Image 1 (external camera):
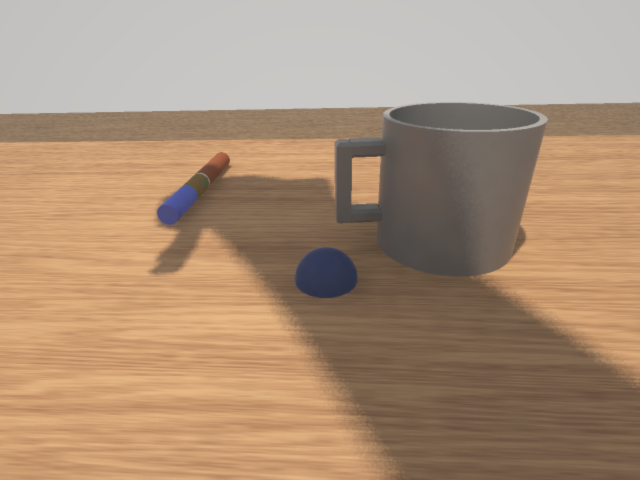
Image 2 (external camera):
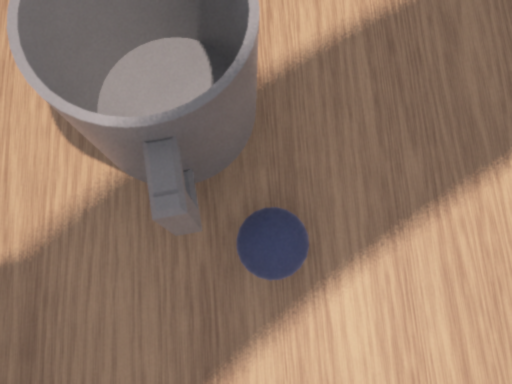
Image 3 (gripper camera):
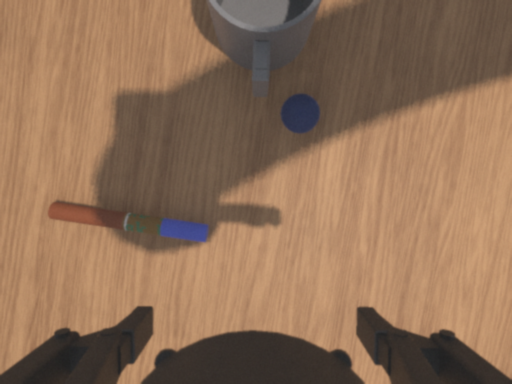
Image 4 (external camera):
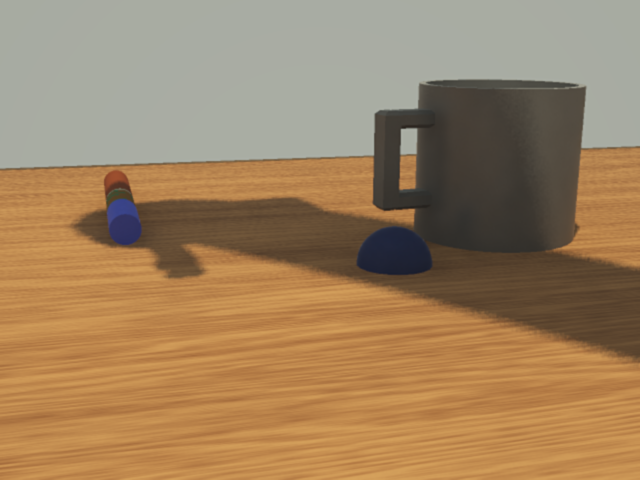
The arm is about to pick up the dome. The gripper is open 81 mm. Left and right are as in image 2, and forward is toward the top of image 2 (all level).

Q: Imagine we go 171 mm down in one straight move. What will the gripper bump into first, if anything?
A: The marker
